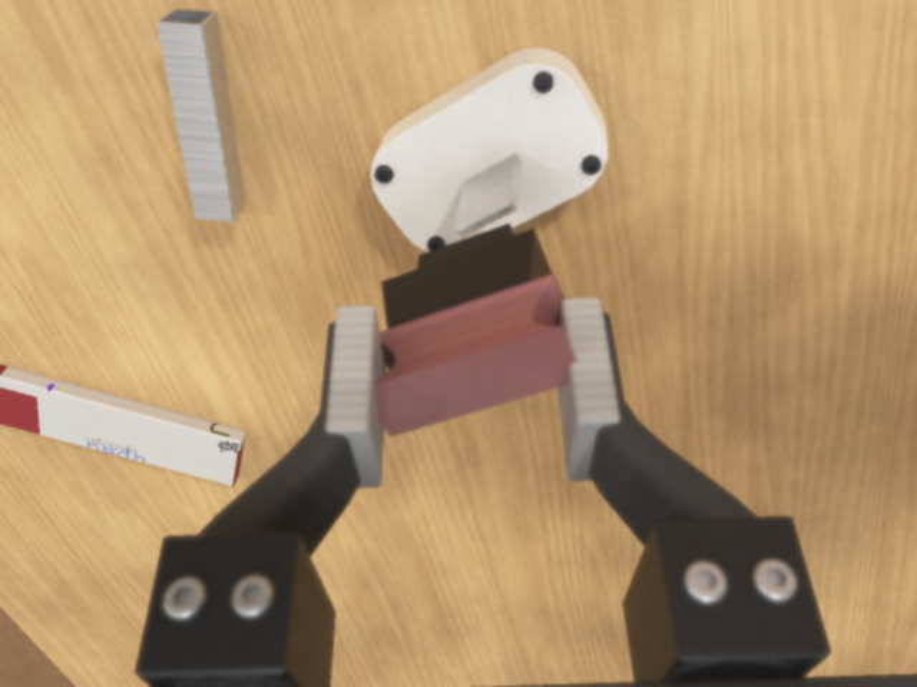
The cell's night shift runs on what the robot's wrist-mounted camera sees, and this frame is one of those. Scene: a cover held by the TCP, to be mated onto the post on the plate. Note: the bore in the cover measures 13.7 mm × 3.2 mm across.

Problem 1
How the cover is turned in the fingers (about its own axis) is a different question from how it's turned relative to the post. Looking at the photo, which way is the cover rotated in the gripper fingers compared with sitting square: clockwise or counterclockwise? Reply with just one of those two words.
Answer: counterclockwise

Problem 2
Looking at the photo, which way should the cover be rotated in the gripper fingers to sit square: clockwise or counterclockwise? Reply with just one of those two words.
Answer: clockwise

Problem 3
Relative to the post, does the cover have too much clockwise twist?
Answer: Yes.

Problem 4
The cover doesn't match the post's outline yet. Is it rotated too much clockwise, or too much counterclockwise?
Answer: It's rotated too much clockwise.

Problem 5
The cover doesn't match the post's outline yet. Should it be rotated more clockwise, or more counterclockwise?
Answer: It should be rotated more counterclockwise.

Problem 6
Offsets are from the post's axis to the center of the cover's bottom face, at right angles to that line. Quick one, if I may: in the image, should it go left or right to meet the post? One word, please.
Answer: right

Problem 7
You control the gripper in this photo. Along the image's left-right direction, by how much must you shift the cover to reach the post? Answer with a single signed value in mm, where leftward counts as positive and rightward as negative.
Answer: -1.5 mm

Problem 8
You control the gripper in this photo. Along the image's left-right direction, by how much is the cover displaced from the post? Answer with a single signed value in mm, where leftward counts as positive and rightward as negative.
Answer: +1.5 mm

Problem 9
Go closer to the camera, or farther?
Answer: Closer.

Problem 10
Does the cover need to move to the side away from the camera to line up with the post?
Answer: No

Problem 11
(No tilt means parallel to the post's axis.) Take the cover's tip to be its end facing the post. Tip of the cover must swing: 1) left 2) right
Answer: 2

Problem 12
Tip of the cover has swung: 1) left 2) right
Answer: 1
